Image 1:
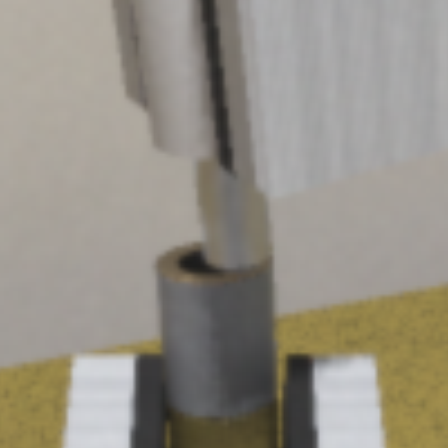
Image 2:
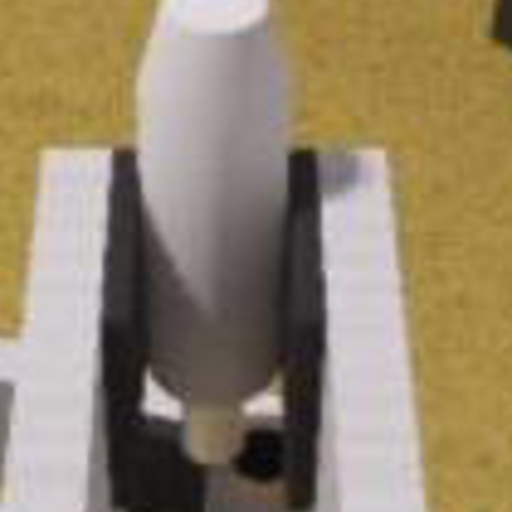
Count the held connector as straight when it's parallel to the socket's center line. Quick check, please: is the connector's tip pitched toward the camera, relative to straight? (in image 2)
Yes
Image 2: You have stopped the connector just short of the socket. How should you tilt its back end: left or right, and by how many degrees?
Right, 2°
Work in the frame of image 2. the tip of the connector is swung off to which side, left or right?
right
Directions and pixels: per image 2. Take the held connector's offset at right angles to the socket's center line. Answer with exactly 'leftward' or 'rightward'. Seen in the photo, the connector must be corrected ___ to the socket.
rightward
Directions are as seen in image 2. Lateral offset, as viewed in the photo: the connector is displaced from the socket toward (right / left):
Left
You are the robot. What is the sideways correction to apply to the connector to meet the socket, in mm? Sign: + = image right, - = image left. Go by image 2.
+4.5 mm
